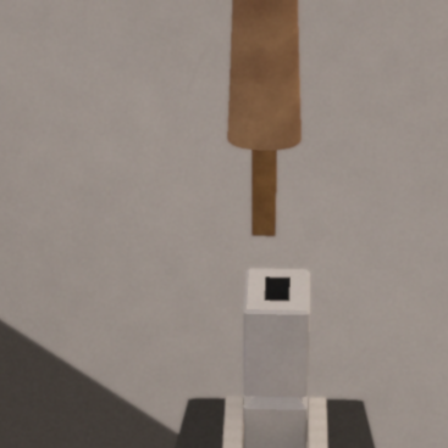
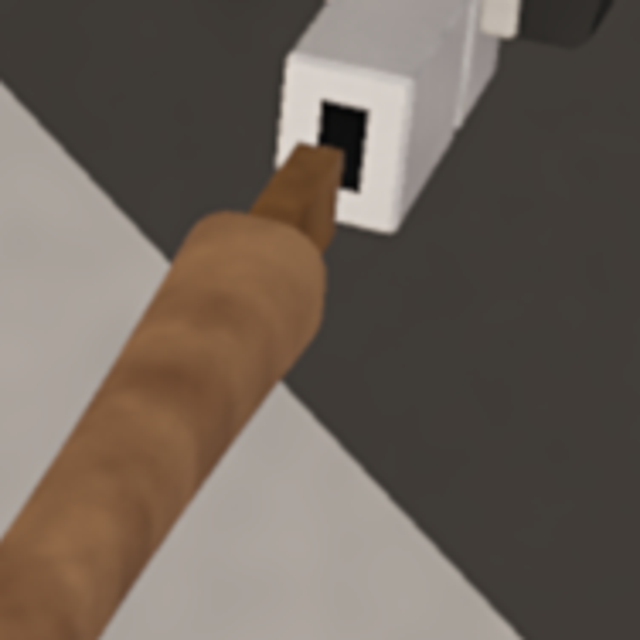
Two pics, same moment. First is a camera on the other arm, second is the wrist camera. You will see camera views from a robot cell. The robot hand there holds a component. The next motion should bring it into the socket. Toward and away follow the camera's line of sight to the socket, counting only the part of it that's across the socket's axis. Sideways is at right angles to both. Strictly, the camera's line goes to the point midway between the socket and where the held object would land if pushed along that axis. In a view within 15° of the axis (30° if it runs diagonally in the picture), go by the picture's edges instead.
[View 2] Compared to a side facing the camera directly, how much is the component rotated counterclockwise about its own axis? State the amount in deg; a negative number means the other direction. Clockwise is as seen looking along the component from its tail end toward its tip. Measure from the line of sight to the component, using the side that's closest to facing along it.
24

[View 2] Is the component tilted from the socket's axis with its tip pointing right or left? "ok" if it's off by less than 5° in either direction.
ok

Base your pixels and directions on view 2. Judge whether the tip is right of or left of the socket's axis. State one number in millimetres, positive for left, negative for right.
0

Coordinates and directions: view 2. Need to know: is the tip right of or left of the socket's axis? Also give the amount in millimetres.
0 mm

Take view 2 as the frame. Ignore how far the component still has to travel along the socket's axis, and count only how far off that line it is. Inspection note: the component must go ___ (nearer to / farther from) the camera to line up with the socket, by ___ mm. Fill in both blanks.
Farther from, 4 mm

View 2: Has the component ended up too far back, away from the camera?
No
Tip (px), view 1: [264, 225]
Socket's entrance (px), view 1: [277, 288]
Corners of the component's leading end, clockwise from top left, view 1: [252, 214], [276, 214], [275, 237], [251, 236]
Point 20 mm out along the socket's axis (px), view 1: [279, 137]
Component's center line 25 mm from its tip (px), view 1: [265, 15]
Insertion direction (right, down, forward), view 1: [-0.02, 0.84, 0.54]
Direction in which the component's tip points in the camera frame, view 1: [-0.02, 0.84, 0.54]
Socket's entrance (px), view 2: [340, 146]
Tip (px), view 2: [317, 186]
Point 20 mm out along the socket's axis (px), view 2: [232, 309]
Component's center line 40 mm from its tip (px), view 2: [68, 561]
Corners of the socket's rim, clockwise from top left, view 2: [321, 98], [370, 109], [360, 194], [312, 183]
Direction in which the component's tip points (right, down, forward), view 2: [0.40, -0.57, 0.72]
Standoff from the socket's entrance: 10 mm
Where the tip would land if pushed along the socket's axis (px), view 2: [371, 104]
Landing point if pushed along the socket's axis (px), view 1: [263, 302]

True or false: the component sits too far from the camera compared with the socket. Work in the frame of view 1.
False

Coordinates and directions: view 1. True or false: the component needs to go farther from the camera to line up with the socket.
True
